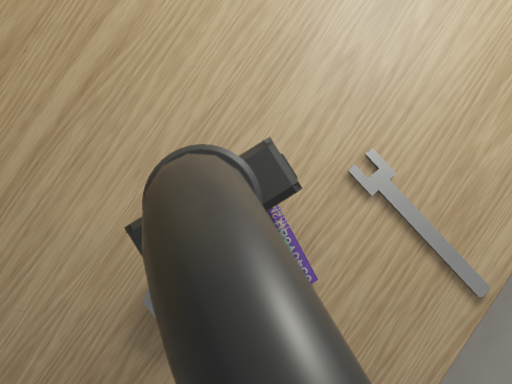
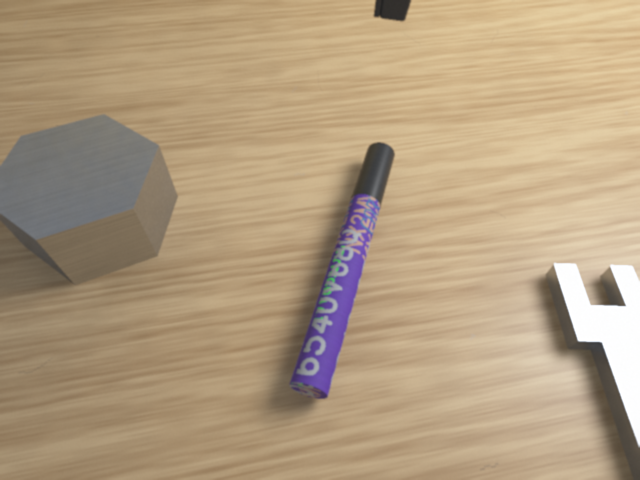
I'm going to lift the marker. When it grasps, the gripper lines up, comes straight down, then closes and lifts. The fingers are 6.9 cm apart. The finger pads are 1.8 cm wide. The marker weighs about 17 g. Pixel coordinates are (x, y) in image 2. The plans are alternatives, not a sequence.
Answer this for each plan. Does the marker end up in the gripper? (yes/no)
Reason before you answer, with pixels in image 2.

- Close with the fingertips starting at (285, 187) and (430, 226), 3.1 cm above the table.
Way in: clear.
Between the pads: nothing. They close 1.5 cm short of it.
Answer: no

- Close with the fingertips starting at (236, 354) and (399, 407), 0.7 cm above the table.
Way in: clear.
The fingers overlap it by 0.9 cm from their tips.
Width at the pads: 1.6 cm
Once gripped, the pads press on it head-on.
Weight: about 17 g
Center of mass: (351, 250), 6.5 cm horizontally from the middle of where it's gripped
The pads can hold that.
Answer: yes

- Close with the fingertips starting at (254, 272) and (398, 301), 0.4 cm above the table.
Way in: clear.
The fingers overlap it by 1.2 cm from their tips.
Width at the pads: 1.7 cm
Once gripped, the pads press on it head-on.
Weight: about 17 g
Center of mass: (351, 250), 2.0 cm horizontally from the middle of where it's gripped
The pads can hold that.
Answer: yes

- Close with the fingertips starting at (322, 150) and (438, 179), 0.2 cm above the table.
Way in: clear.
The fingers overlap it by 1.4 cm from their tips.
Width at the pads: 1.6 cm
Once gripped, the pads press on it head-on.
Weight: about 17 g
Center of mass: (351, 250), 6.5 cm horizontally from the middle of where it's gripped
The pads can hold that.
Answer: yes

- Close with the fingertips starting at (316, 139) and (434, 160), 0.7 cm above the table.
Way in: clear.
The fingers overlap it by 0.9 cm from their tips.
Width at the pads: 1.5 cm
Once gripped, the pads press on it head-on.
Weight: about 17 g
Center of mass: (351, 250), 6.8 cm horizontally from the middle of where it's gripped
The pads can hold that.
Answer: yes

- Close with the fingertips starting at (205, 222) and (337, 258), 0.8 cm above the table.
Way in: a finger hits the marker at (353, 238).
Answer: no

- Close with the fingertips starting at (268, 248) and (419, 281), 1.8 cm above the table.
Way in: clear.
Between the pads: nothing. They close 0.2 cm short of it.
Answer: no

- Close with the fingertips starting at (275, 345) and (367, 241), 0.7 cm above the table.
Way in: a finger hits the marker at (358, 220).
Answer: no
